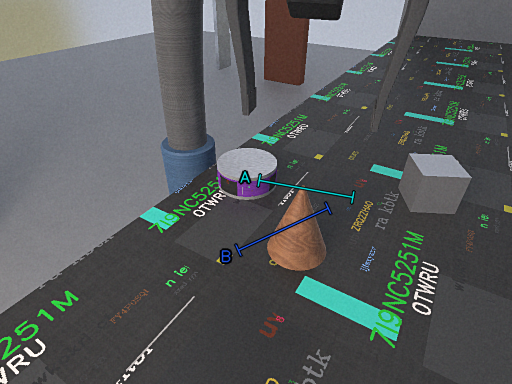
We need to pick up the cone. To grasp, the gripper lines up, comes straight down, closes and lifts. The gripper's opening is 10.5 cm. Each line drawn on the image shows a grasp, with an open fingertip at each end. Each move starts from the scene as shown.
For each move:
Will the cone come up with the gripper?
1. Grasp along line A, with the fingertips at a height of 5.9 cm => No
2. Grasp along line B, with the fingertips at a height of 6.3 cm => No
